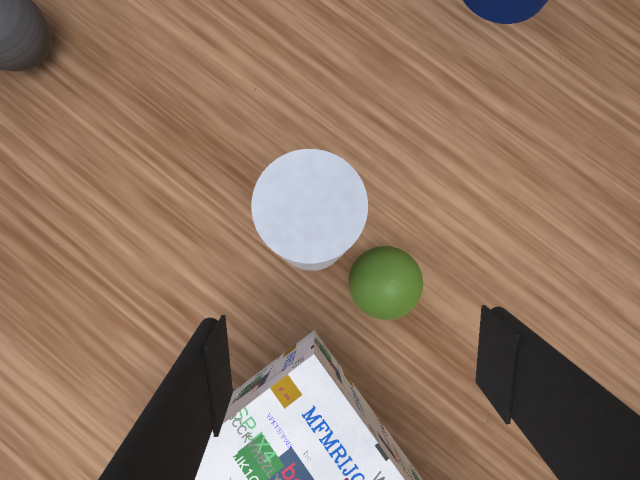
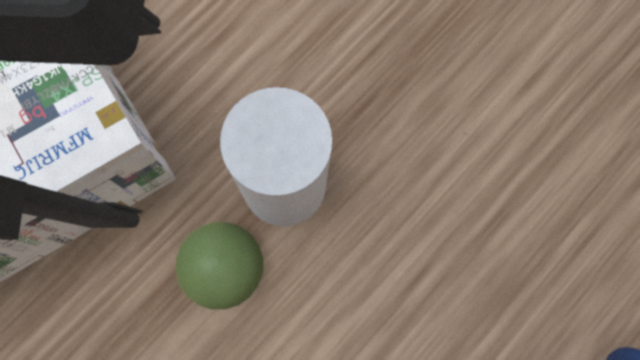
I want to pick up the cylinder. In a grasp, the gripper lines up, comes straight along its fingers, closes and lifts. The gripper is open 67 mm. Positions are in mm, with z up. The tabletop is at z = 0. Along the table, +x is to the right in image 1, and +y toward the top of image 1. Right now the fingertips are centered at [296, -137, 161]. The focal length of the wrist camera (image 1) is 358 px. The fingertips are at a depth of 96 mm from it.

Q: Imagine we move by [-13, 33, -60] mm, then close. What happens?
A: It slips out of the fingers as they lift.

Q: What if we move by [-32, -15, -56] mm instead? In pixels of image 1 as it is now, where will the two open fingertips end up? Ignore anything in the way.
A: [183, 365] and [344, 358]

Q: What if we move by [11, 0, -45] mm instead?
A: [285, 331] and [455, 324]
